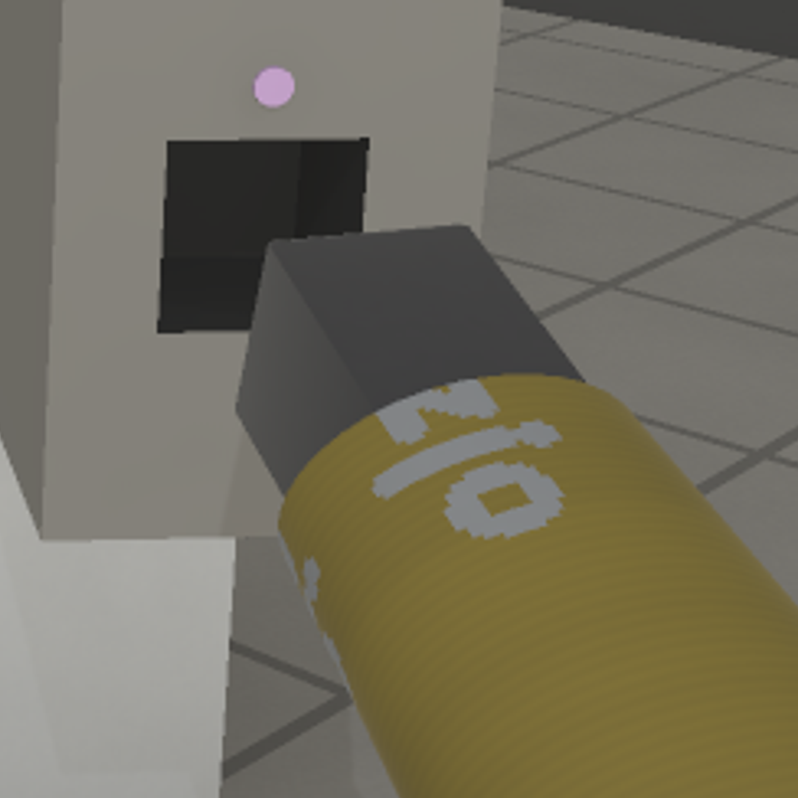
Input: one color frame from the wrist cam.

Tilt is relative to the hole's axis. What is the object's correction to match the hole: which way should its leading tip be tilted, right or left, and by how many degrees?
Right, 9 degrees
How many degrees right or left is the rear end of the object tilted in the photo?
9° right.
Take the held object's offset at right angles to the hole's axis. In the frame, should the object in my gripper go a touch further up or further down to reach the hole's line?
down
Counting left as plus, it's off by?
0.7 mm
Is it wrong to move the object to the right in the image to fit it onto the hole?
No
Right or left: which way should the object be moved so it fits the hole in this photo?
right
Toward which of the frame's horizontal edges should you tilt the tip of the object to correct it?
Toward the bottom edge
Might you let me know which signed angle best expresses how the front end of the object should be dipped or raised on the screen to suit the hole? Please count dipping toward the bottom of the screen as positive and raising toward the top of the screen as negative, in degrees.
+18°
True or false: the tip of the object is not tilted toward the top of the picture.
False
